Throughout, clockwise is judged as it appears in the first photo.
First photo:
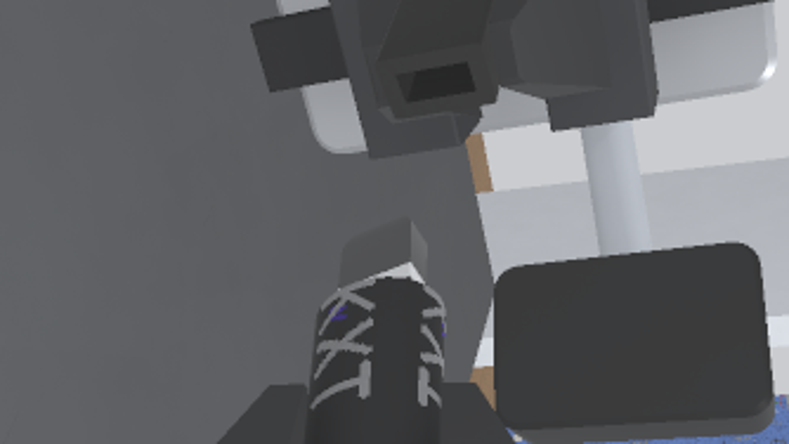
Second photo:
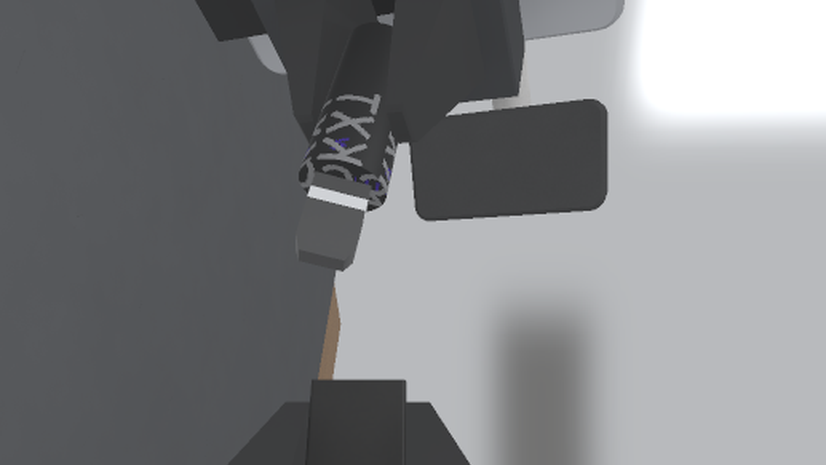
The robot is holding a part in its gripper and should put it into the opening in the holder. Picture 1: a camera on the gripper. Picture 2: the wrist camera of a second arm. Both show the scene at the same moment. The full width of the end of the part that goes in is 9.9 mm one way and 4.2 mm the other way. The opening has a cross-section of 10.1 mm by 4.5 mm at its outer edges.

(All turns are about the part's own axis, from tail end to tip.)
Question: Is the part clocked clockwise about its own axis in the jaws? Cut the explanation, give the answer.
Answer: no
